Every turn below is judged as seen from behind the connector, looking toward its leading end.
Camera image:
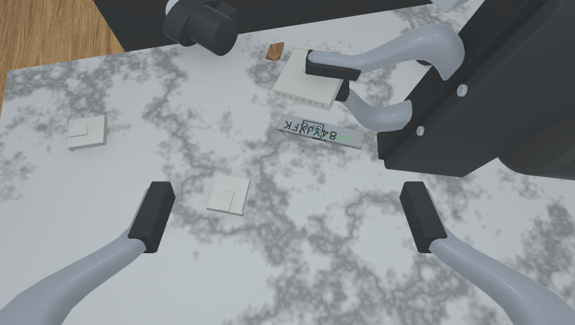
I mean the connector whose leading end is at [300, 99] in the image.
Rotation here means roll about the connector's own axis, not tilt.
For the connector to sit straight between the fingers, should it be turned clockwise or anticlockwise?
Anticlockwise
